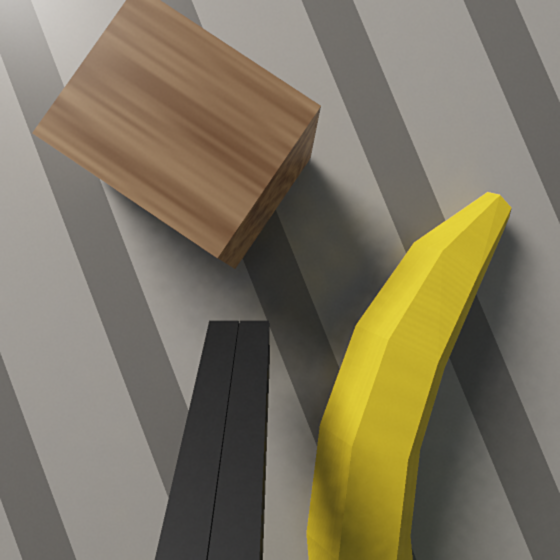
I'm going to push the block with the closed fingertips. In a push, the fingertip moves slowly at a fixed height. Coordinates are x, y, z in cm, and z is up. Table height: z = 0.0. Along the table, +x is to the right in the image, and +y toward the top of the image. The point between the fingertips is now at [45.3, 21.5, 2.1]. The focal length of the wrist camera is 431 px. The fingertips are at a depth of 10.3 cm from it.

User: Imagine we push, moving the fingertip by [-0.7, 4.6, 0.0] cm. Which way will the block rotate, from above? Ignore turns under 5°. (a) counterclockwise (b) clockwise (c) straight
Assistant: a

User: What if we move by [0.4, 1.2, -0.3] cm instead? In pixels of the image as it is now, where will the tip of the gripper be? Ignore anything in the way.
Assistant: [257, 285]

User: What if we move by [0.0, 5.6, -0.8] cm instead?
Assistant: [244, 122]

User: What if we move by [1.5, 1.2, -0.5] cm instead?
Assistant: [302, 287]
